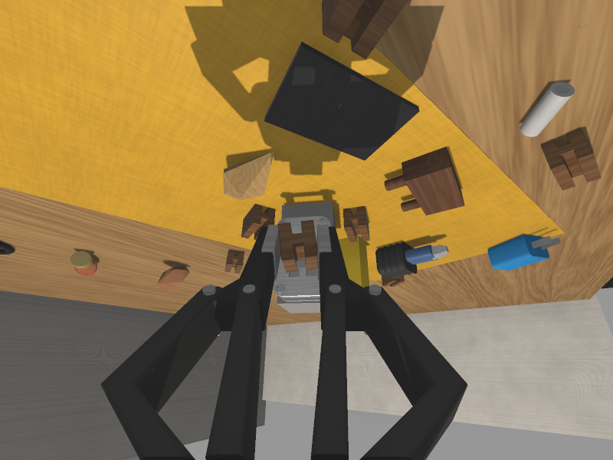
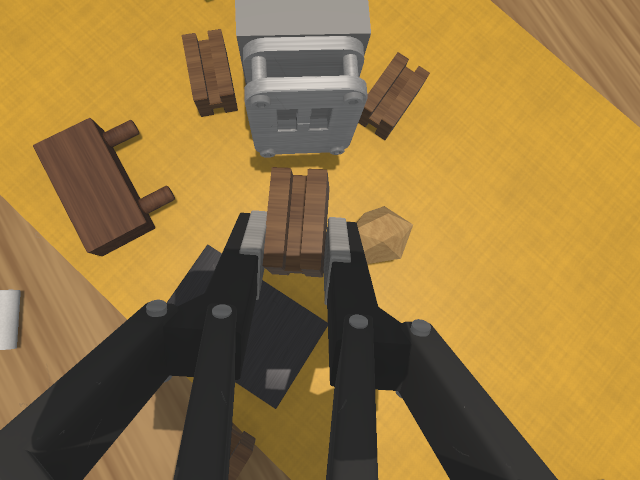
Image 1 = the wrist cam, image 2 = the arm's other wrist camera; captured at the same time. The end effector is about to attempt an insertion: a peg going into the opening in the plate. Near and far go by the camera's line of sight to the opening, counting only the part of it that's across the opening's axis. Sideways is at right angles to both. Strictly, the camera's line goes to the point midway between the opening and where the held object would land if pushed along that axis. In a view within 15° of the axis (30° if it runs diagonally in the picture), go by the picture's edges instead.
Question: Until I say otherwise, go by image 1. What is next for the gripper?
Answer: Tilt the peg's back end 5° to the left and 7° further from the camera, pivoting on its tip. Turn it 7° clockwise, as seen from its back end. Move the peg 4.0 mm further from the camera. Then guide it straight in.

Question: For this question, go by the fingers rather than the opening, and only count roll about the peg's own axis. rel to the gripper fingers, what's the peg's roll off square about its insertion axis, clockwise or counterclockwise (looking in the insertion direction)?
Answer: counterclockwise

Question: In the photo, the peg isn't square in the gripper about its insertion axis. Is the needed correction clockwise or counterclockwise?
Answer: Clockwise

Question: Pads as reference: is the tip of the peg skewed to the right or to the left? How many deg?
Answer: 0°
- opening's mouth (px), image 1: (302, 262)
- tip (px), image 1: (300, 256)
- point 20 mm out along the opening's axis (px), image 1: (297, 253)
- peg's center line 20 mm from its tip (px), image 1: (298, 246)
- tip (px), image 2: (302, 177)
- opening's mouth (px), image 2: (303, 120)
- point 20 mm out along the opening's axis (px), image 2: (307, 171)
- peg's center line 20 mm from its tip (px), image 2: (297, 231)
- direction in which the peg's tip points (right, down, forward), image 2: [0.07, -0.97, 0.22]
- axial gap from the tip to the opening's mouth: 23.2 mm
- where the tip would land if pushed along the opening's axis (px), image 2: (298, 116)
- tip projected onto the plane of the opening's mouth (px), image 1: (305, 267)
